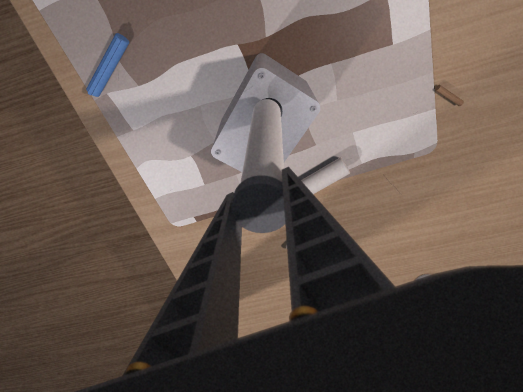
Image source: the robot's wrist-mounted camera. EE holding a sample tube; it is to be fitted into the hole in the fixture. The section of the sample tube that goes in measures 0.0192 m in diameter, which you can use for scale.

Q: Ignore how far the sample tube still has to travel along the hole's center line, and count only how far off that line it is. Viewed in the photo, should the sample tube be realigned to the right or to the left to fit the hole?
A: Right
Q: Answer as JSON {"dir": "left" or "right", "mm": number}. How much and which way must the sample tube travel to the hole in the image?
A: {"dir": "right", "mm": 1.5}
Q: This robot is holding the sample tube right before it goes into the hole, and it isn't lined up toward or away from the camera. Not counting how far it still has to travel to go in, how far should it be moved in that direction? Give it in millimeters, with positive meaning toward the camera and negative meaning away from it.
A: -3.4 mm
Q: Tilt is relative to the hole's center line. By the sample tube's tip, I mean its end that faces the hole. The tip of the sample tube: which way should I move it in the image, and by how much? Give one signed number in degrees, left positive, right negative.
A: 1.9°
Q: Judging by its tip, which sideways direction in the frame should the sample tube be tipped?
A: Left
